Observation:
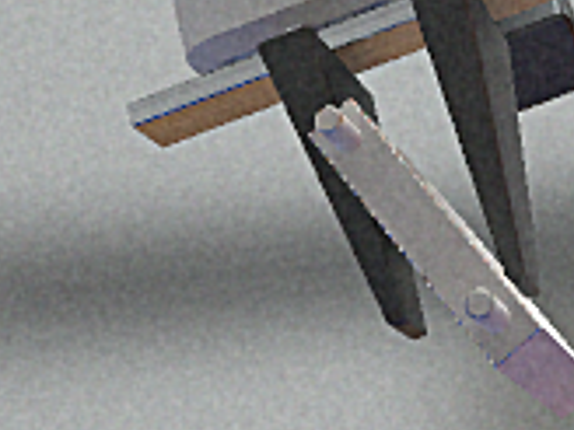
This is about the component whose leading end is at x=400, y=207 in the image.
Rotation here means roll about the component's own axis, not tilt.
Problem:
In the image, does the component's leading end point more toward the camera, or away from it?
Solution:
Toward
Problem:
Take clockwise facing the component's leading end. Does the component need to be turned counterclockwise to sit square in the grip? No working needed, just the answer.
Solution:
No
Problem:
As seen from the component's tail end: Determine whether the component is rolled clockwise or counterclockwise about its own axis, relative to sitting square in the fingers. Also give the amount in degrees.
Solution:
22° clockwise
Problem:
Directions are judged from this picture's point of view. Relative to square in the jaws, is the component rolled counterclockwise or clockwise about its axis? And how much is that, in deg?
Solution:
22° counterclockwise
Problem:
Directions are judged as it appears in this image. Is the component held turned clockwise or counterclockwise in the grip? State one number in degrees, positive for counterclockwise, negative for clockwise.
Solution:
22
